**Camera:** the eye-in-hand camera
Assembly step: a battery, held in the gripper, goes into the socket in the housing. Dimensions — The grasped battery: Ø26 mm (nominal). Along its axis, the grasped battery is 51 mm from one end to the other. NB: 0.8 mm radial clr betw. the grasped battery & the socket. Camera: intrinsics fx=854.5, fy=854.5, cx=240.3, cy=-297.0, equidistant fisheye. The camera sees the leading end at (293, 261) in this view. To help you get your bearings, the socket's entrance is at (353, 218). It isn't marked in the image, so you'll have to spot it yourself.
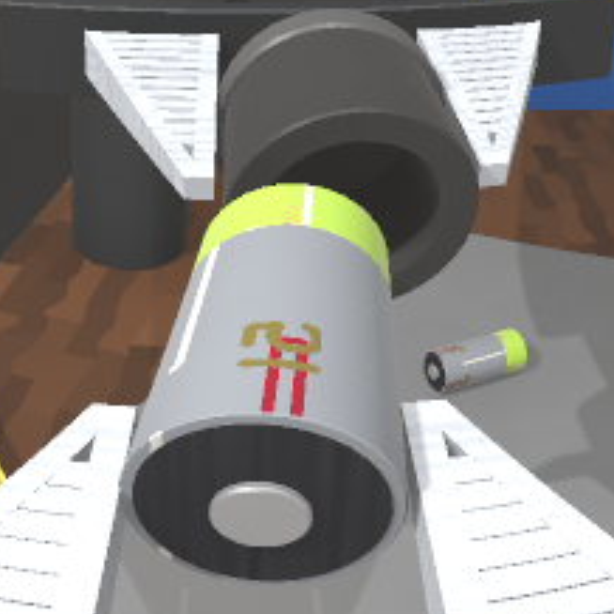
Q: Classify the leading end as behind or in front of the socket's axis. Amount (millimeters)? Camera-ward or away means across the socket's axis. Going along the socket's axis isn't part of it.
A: 0.4 mm behind
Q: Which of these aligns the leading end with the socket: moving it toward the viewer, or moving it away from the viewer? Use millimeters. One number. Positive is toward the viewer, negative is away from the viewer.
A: 0.4
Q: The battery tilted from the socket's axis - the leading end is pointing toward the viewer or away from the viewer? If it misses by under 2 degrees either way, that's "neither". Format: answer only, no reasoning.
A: Away
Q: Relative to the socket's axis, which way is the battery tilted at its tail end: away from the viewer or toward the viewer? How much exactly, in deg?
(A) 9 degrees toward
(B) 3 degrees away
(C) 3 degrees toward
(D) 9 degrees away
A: A
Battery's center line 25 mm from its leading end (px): (281, 363)
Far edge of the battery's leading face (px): (305, 332)
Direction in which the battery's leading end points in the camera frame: [0.11, 0.12, 0.99]
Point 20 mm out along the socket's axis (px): (373, 302)
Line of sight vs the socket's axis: 36 degrees
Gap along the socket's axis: 7.8 mm
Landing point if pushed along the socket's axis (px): (290, 231)
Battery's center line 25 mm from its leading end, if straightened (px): (307, 383)
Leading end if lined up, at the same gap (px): (360, 248)
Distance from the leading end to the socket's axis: 9.5 mm
